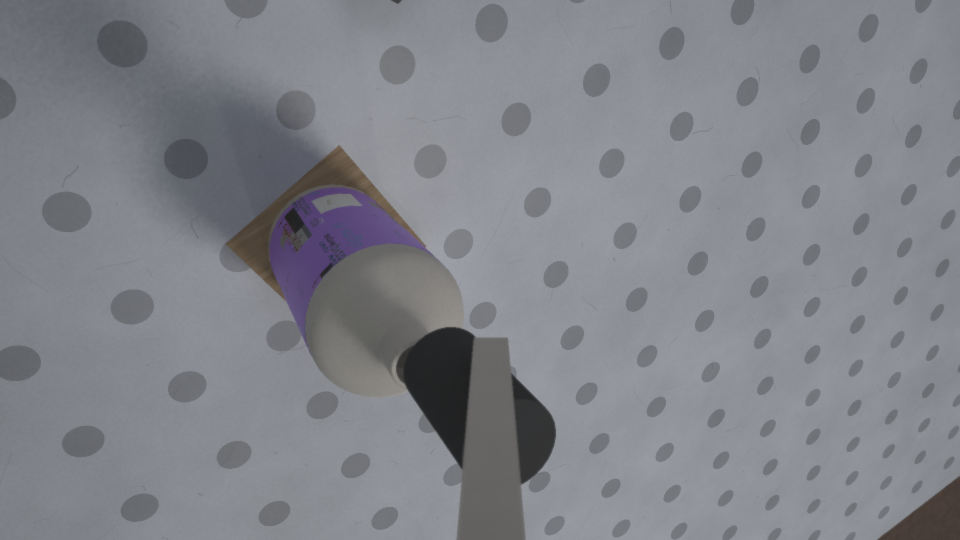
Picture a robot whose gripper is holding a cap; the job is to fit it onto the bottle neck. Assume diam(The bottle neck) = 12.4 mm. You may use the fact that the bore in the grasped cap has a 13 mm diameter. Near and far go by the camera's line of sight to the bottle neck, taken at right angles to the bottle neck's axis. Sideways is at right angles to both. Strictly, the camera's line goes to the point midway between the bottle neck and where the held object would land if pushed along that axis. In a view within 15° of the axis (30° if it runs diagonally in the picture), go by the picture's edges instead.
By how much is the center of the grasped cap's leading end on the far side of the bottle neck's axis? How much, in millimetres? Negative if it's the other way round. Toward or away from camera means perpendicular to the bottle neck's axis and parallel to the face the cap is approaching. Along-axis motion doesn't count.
-3.4
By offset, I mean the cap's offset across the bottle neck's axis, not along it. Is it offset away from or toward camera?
Toward
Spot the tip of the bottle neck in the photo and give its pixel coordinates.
[418, 365]
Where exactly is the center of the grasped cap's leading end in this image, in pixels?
[444, 366]
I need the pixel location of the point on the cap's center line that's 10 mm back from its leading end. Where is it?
[462, 388]
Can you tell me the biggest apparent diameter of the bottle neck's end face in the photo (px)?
58 px
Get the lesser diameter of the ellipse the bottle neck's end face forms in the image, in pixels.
48 px
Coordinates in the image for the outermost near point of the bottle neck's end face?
[403, 345]
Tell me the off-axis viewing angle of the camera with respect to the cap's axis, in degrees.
34°
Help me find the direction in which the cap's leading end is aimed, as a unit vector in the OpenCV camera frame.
[-0.40, -0.32, 0.86]
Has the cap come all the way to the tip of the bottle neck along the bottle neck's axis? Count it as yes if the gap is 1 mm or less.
no
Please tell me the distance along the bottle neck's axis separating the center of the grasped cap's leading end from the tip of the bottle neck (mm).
11.3 mm
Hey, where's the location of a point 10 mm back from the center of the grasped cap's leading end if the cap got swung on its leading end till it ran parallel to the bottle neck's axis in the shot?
[462, 389]
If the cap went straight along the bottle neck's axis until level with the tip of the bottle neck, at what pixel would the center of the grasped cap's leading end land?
[425, 342]
